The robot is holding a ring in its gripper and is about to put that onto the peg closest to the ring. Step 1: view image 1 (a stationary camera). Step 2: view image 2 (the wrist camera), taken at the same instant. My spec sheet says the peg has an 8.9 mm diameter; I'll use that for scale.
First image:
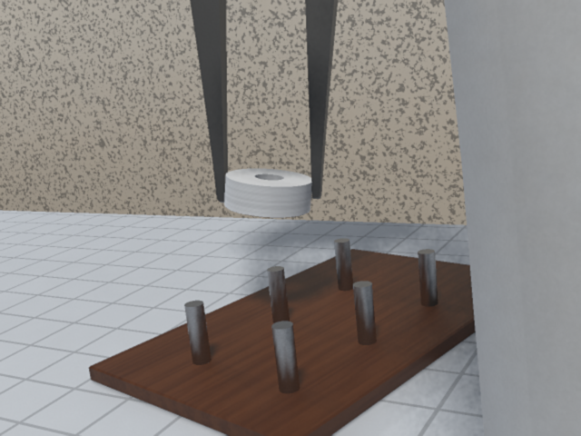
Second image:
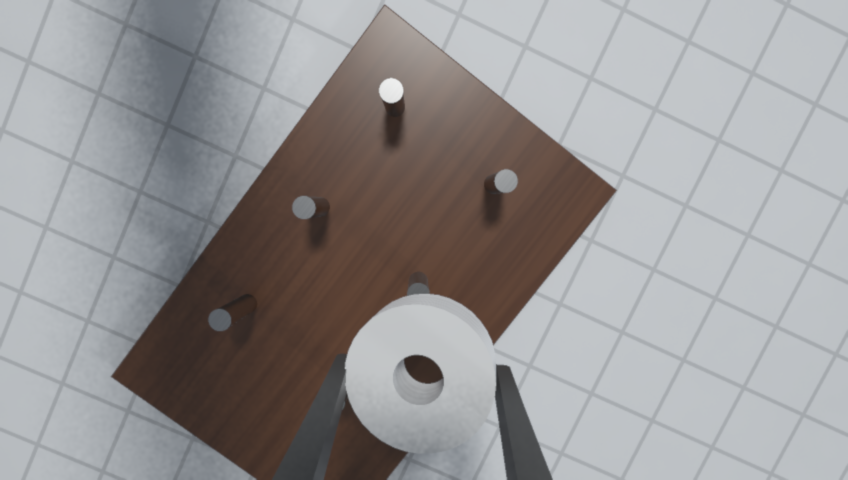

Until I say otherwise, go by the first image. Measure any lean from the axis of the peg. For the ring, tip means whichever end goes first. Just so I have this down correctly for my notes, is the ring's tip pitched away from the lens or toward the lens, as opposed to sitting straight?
Away
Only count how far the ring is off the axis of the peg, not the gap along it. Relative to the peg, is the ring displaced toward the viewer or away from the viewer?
Away from the viewer
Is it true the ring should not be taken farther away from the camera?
Yes
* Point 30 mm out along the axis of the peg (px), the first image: (269, 212)
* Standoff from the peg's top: 29.4 mm
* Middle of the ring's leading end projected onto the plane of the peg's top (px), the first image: (273, 259)
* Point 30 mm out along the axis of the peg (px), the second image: (418, 312)
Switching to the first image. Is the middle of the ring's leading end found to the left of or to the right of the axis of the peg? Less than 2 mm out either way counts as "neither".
neither
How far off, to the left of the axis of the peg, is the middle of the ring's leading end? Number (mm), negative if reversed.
0.5
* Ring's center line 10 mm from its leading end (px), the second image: (421, 372)
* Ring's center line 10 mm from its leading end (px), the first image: (268, 188)
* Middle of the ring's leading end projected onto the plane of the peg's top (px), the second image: (425, 335)
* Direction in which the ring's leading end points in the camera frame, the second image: [0.16, -0.08, 0.98]
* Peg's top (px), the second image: (418, 294)
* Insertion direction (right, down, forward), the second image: [-0.01, -0.08, 1.00]
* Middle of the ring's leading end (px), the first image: (267, 206)
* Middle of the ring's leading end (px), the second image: (426, 361)
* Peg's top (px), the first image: (275, 268)
